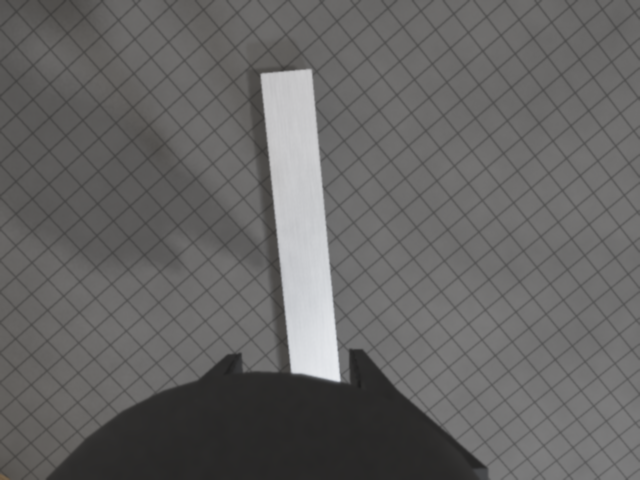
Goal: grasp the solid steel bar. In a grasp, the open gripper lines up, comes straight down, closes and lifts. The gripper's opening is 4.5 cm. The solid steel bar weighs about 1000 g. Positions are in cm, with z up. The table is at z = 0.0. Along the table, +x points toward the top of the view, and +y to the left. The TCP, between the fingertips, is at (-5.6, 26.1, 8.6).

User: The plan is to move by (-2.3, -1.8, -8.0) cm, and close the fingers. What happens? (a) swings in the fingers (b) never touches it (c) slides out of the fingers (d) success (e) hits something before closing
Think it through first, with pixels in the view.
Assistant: Open fingertips: (296, 348) and (365, 345)
Their height above the table: 0.6 cm
Way in: a finger hits the solid steel bar at (294, 366).
Answer: e

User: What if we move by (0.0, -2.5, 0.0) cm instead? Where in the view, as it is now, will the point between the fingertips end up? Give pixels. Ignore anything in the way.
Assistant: (354, 365)

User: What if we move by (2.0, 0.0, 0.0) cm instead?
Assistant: (295, 319)

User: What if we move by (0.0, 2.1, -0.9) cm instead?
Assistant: (251, 357)

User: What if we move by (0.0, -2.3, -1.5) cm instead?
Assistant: (346, 352)
